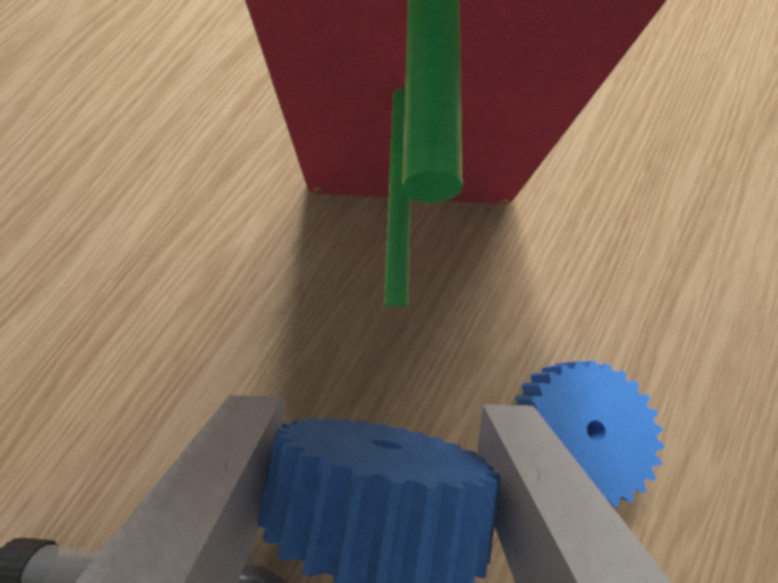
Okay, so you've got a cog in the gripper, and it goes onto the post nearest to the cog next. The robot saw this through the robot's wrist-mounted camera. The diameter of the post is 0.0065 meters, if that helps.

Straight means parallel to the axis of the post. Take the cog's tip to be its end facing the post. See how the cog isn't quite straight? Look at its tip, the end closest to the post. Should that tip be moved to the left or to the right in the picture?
Left

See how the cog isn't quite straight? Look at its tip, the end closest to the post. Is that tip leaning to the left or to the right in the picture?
Right

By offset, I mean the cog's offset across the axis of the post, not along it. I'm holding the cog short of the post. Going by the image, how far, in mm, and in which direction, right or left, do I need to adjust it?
1.0 mm, right

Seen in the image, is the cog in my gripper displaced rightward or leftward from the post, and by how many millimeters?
Leftward, 1.0 mm

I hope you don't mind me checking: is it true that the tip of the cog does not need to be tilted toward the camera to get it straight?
Yes
